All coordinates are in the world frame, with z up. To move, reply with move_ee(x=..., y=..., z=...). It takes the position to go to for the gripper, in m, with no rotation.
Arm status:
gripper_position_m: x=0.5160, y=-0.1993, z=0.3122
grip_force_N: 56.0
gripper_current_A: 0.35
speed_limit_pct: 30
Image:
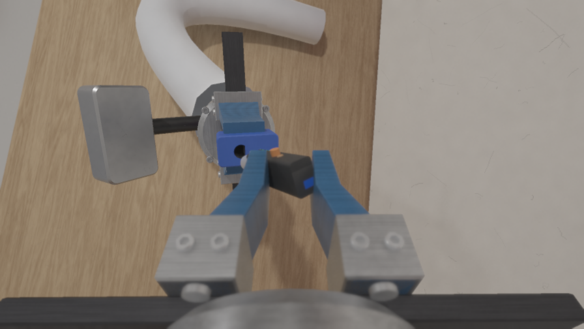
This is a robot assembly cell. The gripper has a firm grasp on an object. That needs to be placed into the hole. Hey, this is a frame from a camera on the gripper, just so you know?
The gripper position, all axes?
x=0.5160, y=-0.1993, z=0.3122
